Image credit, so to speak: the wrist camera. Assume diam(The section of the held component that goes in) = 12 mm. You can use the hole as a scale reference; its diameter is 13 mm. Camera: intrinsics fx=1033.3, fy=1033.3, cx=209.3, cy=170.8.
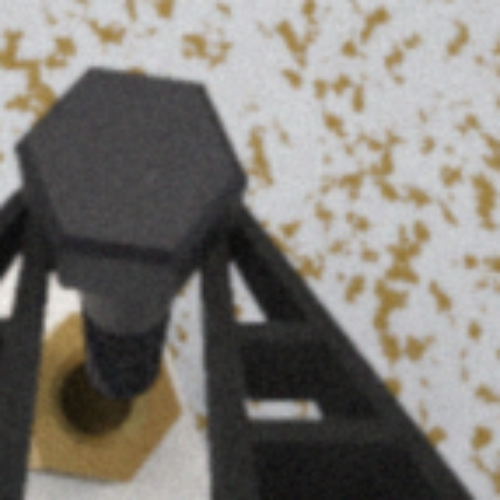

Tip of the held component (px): (124, 363)
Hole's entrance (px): (100, 395)
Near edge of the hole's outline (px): (64, 410)
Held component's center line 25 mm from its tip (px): (125, 317)
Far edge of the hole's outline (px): (135, 381)
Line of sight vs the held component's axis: 14°
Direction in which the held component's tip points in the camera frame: [-0.08, 0.41, 0.91]
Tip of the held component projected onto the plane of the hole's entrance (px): (101, 372)

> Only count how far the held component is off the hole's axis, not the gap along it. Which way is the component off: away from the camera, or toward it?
away

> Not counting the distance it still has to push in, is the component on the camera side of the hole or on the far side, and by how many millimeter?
On the far side, 1.6 mm.

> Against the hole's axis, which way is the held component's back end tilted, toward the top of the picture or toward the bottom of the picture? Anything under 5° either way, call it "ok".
Up

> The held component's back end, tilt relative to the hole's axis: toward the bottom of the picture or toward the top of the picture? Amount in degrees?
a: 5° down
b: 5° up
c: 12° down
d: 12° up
d

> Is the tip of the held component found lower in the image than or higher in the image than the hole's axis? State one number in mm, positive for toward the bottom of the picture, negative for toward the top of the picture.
-3.4

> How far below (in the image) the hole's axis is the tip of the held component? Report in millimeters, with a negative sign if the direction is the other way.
-3.4

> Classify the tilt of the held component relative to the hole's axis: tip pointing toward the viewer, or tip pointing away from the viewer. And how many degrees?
Away, 13°
